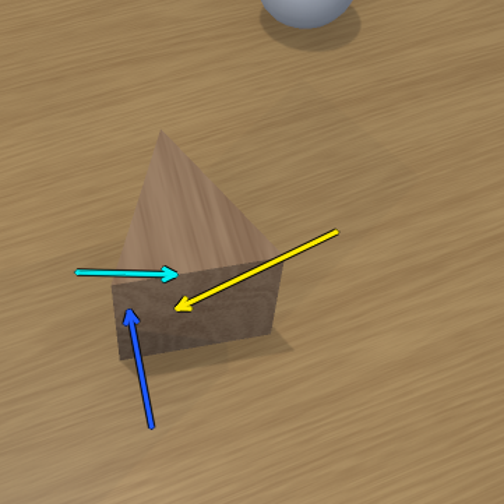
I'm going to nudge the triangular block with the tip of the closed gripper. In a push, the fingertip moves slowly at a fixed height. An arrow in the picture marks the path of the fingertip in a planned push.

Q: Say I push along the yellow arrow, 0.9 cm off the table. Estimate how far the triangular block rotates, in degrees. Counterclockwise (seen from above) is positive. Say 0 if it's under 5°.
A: -54
